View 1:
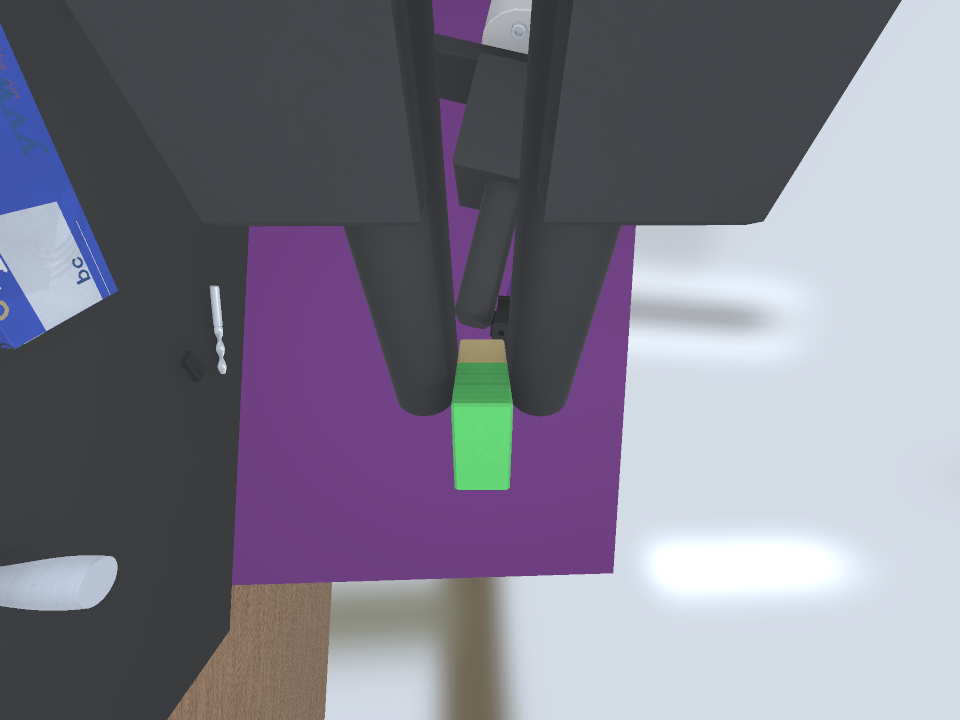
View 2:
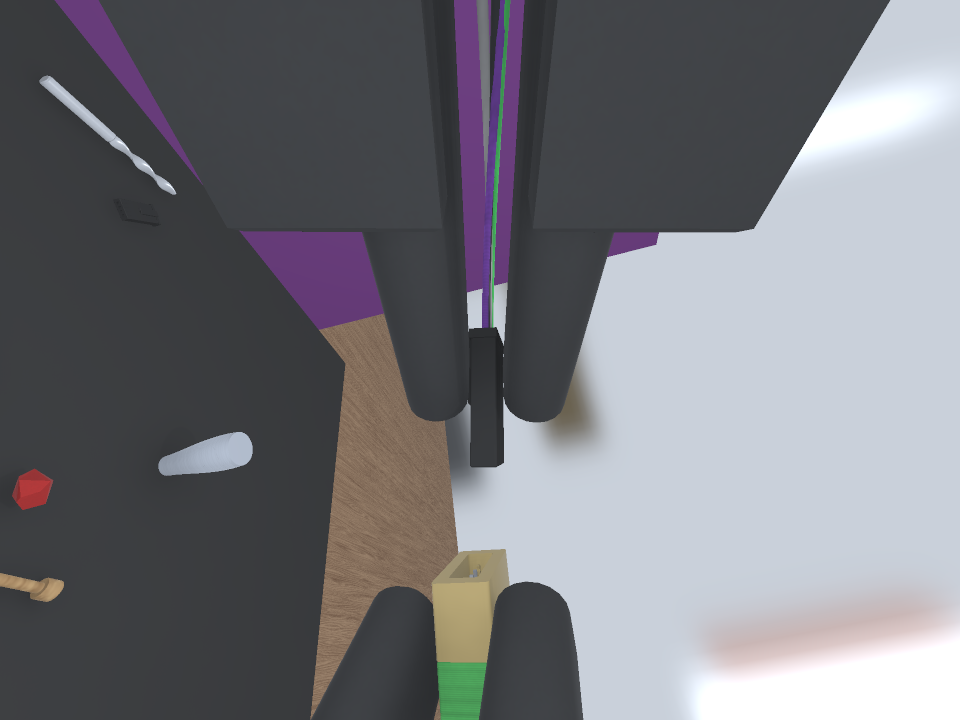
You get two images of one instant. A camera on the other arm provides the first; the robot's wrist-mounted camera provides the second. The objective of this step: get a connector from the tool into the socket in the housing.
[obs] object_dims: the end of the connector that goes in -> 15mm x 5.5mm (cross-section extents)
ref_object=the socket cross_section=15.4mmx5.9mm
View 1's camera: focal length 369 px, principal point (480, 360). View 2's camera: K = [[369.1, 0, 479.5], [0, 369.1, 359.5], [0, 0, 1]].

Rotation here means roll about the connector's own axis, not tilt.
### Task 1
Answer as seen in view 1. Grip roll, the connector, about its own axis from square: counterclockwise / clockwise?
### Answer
Counterclockwise
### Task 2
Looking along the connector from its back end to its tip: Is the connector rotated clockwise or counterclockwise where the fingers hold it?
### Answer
Clockwise
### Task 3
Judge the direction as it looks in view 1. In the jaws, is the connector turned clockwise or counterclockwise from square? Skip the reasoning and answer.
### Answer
Counterclockwise
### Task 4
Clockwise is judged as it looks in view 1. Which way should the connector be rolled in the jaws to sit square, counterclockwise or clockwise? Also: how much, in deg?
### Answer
8 degrees clockwise
